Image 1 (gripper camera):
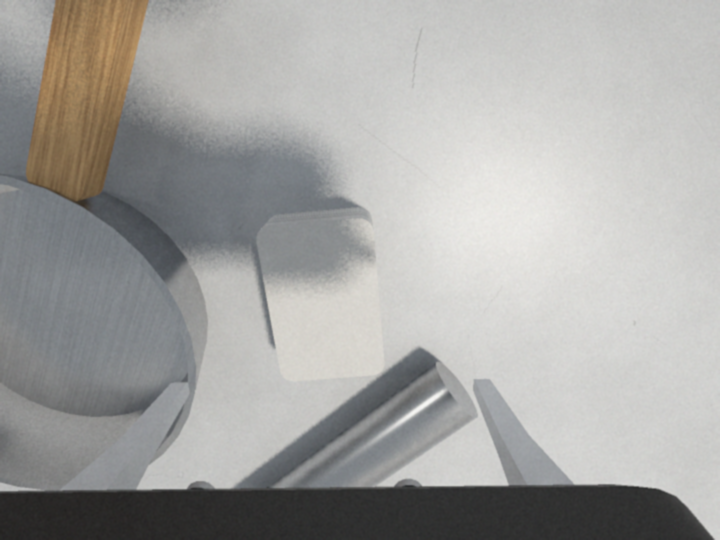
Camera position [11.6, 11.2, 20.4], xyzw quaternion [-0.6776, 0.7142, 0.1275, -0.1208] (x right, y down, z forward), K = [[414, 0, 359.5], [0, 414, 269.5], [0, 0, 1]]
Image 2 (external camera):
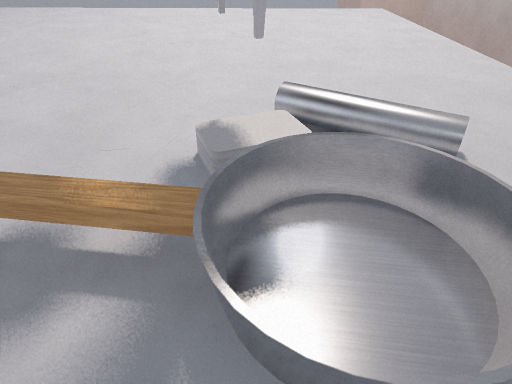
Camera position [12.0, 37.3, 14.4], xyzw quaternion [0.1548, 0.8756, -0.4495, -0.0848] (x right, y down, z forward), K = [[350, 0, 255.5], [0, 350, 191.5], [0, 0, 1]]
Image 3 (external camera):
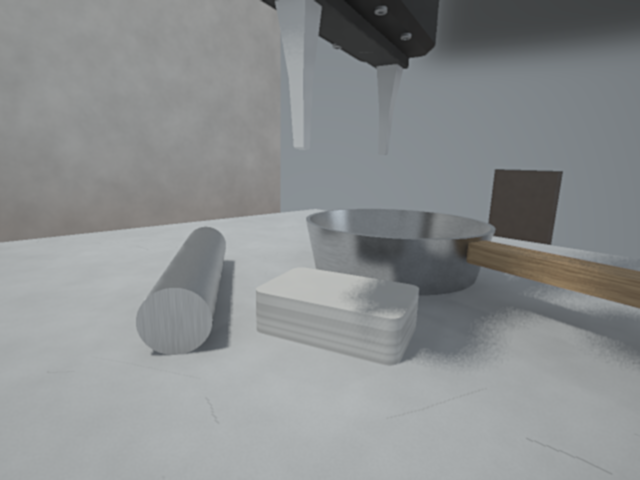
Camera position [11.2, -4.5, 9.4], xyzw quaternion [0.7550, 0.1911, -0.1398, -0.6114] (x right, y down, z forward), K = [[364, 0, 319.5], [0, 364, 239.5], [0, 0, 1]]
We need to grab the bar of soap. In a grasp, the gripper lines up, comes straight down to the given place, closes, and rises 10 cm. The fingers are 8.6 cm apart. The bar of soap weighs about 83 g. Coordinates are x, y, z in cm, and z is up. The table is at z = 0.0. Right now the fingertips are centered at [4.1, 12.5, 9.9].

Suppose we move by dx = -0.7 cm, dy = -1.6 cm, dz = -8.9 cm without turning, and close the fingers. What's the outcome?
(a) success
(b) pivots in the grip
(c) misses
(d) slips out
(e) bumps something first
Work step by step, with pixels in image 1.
Open fingertips: [289, 291] and [458, 289]
Their height above the table: 1.0 cm
Way in: a finger hits the bar of soap at [277, 306].
Answer: e

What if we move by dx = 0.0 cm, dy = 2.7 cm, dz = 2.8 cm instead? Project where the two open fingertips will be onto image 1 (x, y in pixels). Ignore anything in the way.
[33, 463] and [391, 459]

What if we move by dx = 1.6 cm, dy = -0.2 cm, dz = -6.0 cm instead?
[241, 268] and [443, 265]

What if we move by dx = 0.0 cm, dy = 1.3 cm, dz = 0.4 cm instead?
[139, 397] and [431, 393]

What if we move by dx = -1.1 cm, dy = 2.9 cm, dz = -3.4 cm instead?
[154, 361] and [374, 358]

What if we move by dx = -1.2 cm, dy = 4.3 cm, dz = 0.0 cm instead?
[60, 426] and [333, 422]

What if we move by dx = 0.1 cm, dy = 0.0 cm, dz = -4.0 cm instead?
[227, 324] and [447, 321]
